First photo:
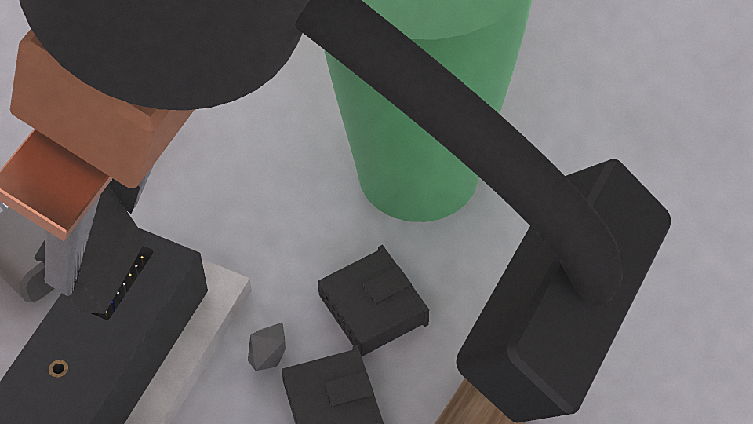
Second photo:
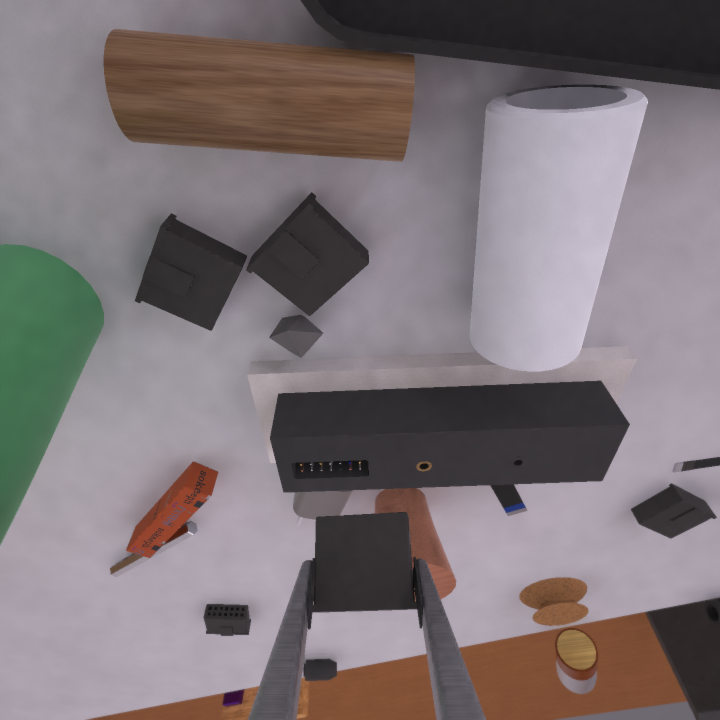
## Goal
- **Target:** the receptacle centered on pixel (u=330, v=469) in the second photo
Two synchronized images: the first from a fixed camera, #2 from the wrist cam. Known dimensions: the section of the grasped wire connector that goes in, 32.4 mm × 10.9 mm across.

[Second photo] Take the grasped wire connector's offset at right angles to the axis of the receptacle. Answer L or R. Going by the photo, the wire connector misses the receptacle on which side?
R
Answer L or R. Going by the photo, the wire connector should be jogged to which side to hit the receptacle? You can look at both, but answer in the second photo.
L
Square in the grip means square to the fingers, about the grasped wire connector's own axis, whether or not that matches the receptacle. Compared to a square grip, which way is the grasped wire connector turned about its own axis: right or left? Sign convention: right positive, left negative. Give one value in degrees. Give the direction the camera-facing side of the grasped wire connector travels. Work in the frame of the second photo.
-7.4
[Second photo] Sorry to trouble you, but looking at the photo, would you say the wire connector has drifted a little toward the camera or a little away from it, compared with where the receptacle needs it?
toward
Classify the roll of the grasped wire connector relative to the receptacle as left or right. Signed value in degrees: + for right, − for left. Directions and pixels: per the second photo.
-6.0
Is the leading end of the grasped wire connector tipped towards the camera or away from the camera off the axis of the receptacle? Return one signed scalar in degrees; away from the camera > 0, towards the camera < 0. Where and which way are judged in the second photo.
-20.9
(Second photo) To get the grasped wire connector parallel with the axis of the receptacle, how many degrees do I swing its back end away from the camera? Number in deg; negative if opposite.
-20.9
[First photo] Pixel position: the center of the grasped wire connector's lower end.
[113, 275]
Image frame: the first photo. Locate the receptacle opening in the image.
[118, 279]
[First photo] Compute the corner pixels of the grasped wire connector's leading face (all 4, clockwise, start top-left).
[121, 237], [147, 238], [105, 314], [79, 312]
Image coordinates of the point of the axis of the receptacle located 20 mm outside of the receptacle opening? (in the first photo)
[109, 248]
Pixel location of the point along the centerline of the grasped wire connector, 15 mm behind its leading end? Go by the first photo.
[93, 246]
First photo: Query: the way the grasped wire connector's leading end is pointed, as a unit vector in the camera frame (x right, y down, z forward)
[0.33, 0.66, 0.68]
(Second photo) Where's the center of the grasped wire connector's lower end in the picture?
[362, 517]
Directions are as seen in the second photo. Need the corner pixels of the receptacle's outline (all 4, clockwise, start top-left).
[290, 462], [368, 460], [369, 476], [294, 479]
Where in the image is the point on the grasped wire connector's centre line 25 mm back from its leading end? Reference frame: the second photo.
[365, 595]
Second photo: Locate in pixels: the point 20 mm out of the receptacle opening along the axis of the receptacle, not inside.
[328, 511]
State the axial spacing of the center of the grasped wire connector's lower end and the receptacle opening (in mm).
30.6 mm
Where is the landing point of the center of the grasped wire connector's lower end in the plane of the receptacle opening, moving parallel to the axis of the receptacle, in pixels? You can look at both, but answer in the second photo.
[361, 450]
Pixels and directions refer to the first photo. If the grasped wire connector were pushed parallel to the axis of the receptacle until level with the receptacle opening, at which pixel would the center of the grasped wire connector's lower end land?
[127, 321]
